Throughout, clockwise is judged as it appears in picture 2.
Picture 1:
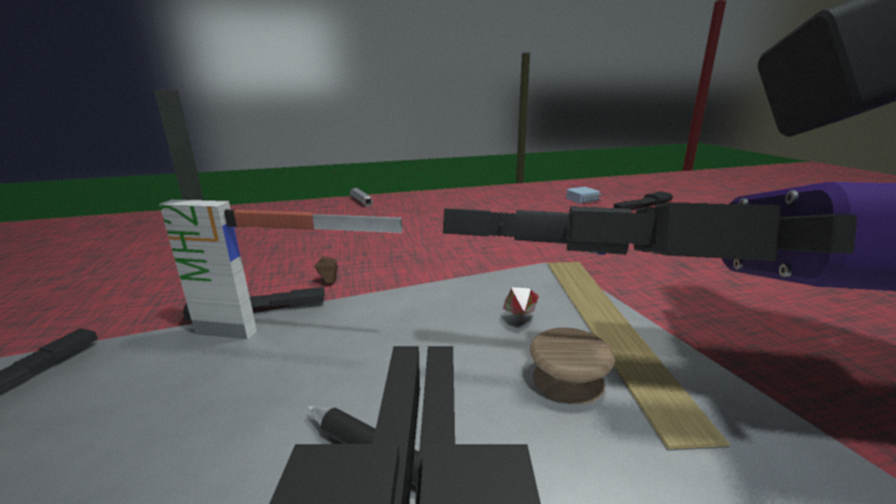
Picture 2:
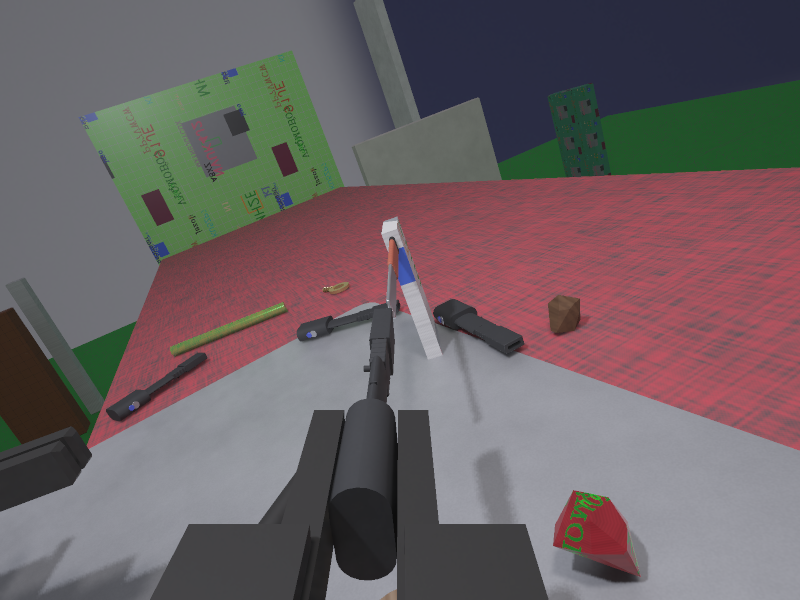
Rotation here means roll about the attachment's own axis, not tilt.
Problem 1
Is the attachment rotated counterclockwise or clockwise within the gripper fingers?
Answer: counterclockwise
